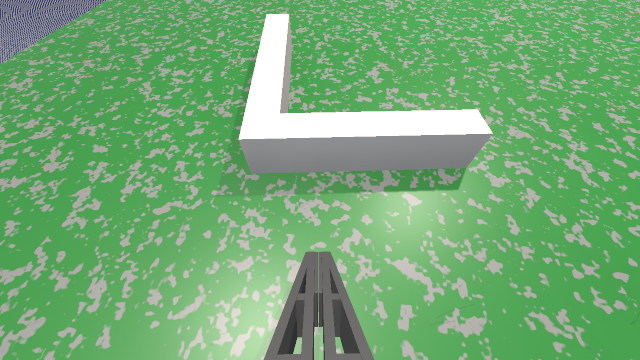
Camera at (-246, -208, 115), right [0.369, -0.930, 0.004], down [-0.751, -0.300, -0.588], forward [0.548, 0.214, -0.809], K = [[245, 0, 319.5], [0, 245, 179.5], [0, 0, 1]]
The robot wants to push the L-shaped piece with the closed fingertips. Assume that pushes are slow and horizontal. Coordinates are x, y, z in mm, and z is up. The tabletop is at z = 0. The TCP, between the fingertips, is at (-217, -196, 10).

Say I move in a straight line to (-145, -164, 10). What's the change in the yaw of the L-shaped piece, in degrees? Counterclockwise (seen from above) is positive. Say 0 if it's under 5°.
0

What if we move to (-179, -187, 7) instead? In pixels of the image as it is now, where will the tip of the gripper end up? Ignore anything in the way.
(327, 192)
